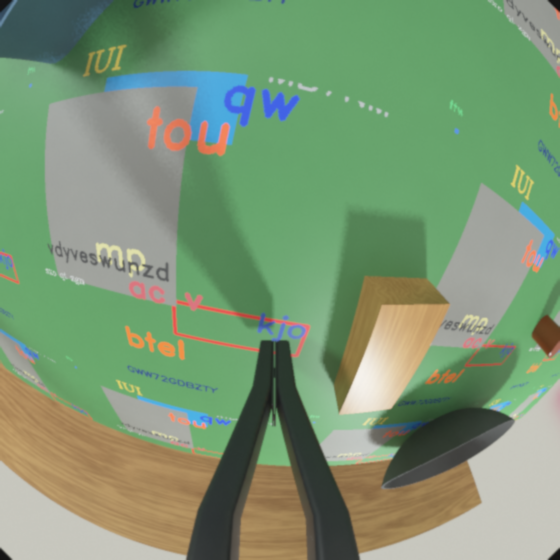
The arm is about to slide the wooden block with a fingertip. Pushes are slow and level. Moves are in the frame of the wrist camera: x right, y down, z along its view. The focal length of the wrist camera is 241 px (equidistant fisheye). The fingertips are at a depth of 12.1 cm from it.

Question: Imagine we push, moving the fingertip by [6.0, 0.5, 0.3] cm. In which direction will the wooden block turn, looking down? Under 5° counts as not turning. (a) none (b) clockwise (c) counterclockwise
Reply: a

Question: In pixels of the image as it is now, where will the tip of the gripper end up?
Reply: [379, 356]

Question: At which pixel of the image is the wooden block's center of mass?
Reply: [382, 355]

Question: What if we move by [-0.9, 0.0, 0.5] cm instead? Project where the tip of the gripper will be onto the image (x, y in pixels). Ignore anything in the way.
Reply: [258, 351]

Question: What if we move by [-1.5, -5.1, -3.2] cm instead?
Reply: [232, 246]

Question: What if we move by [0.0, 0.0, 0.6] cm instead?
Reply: [274, 351]
